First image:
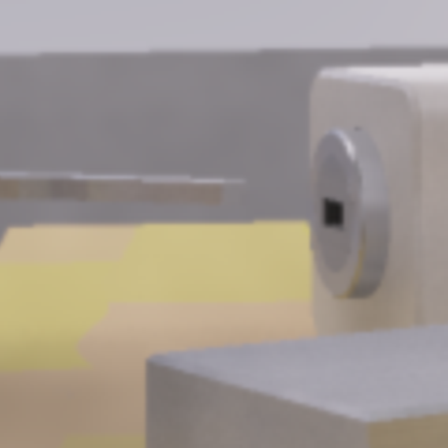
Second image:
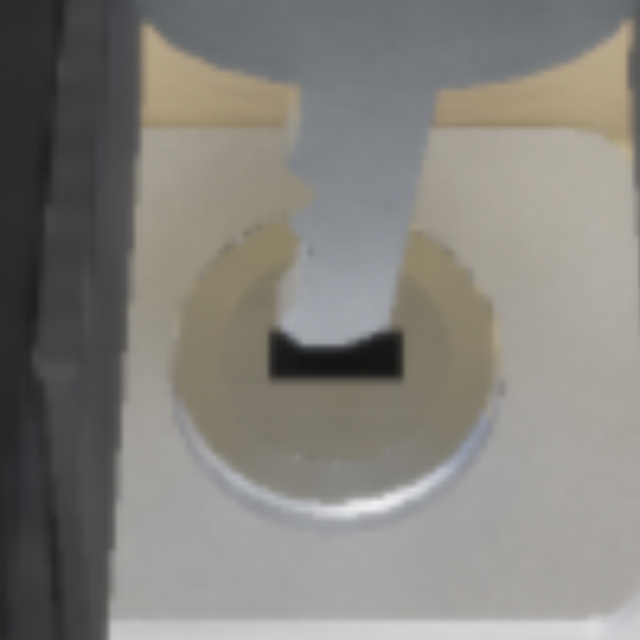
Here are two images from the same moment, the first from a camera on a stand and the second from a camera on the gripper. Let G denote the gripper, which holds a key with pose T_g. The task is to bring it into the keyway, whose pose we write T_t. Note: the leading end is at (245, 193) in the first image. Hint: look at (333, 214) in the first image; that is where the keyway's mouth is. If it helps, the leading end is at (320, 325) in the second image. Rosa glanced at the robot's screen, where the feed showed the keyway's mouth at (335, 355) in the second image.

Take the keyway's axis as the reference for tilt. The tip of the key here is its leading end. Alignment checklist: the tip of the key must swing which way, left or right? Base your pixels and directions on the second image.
right
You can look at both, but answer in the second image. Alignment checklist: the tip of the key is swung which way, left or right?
left
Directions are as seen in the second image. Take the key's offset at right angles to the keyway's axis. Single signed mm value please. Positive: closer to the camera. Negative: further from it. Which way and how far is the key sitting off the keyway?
2.7
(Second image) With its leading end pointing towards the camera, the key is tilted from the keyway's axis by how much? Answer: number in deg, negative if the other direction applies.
-4
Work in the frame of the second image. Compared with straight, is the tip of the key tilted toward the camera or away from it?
The tip is tilted 4° away from the camera.
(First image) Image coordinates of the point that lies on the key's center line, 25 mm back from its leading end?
(3, 185)
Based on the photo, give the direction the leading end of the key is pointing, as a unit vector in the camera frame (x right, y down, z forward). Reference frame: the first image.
[0.95, 0.04, 0.32]
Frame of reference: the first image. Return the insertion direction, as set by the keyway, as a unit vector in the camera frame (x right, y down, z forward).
[0.92, -0.03, 0.38]
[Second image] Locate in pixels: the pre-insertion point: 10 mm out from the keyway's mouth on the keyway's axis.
(333, 277)
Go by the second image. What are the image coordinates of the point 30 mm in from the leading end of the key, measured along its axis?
(361, 92)
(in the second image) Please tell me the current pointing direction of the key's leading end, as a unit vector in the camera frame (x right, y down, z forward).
[-0.08, 0.43, 0.90]
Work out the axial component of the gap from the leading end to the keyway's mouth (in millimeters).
9.9 mm
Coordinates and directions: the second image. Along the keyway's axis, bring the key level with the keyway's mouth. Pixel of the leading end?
(323, 401)
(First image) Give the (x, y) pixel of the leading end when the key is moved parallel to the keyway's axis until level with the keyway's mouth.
(335, 189)
